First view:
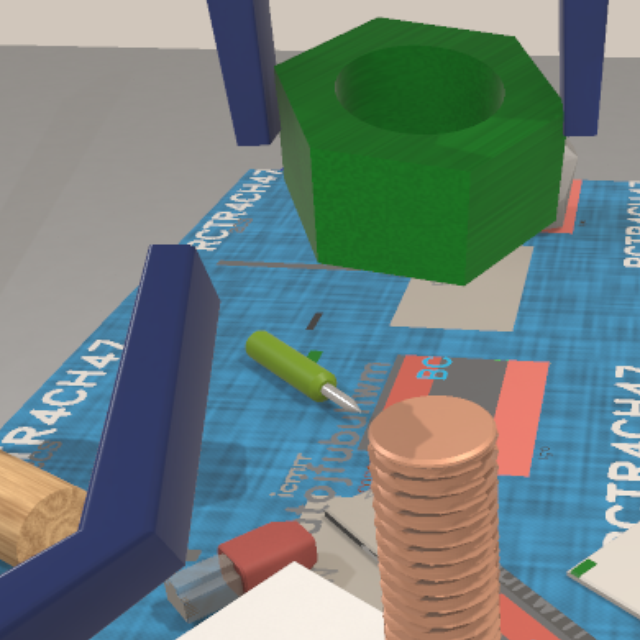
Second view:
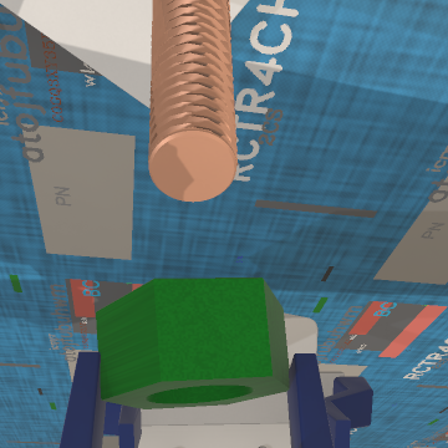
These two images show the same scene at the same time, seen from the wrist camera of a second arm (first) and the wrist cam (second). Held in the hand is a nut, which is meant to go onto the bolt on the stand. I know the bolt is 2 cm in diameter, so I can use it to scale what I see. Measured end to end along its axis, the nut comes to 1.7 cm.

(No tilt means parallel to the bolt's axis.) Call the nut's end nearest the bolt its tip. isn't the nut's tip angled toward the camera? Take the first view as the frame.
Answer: no
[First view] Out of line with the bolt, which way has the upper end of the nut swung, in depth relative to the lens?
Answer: Toward the lens
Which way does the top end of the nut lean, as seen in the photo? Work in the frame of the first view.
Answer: Right
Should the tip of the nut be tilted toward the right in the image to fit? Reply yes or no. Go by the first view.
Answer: yes
